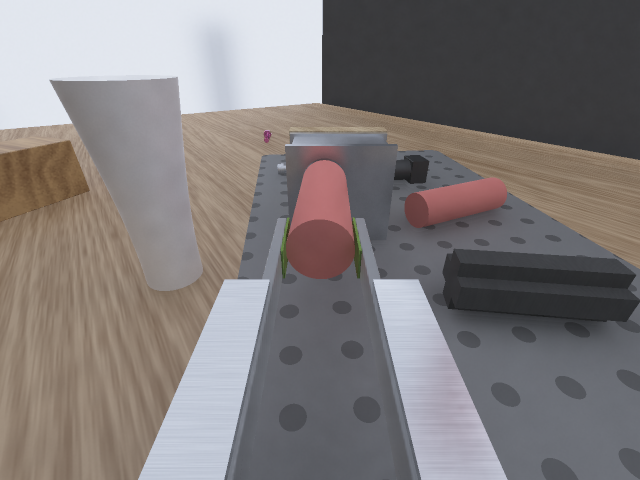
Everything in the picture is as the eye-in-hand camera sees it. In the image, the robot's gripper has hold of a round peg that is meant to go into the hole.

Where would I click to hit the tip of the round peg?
[324, 181]

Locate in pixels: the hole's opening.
[324, 179]

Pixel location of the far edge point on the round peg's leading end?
[325, 202]

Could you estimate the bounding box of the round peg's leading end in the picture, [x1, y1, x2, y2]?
[302, 160, 346, 202]

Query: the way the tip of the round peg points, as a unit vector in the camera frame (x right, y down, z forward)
[0.03, -0.49, 0.87]

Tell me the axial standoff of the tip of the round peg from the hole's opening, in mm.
7.5 mm

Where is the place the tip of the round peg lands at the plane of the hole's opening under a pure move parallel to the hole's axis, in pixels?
[324, 178]

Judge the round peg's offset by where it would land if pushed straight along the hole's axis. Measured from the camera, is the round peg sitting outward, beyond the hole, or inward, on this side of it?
Inward

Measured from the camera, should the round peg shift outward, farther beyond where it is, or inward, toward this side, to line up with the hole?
Outward

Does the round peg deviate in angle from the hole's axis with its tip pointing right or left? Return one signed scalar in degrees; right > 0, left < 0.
2

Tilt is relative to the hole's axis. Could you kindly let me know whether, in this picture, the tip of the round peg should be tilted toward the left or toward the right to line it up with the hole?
The tip should be tilted toward the left.
